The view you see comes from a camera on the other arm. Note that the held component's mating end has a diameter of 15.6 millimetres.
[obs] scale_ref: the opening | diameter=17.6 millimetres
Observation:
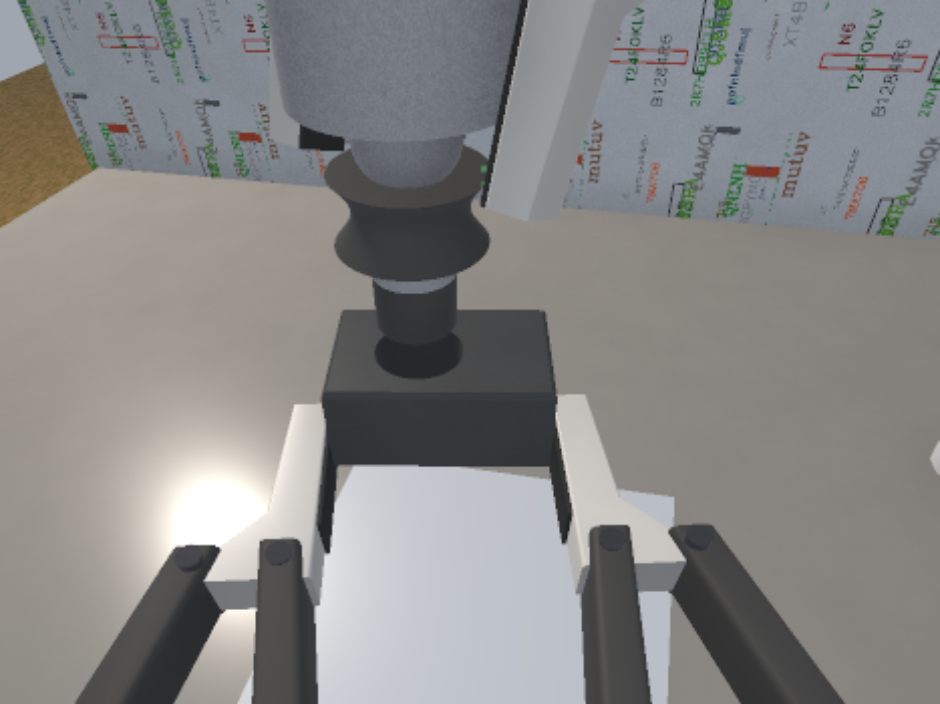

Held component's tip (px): [417, 321]
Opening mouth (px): [419, 350]
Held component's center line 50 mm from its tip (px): [400, 26]
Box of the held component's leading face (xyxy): [379, 300, 454, 344]
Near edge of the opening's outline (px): [420, 379]
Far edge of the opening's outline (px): [417, 324]
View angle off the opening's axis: 53 degrees
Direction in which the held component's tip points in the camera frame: [0.00, 0.70, 0.71]
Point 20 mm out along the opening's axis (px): [413, 259]
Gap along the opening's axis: 4.8 mm
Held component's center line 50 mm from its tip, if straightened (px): [399, 26]
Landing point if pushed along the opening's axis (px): [418, 342]

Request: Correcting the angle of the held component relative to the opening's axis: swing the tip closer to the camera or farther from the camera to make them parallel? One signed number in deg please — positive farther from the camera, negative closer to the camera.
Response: 0

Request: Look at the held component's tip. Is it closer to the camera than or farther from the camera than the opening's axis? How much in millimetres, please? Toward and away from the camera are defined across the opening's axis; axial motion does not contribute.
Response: Farther, 2.9 mm

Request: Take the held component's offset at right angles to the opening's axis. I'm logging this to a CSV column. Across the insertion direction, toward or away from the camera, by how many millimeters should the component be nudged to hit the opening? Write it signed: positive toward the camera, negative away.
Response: 2.9
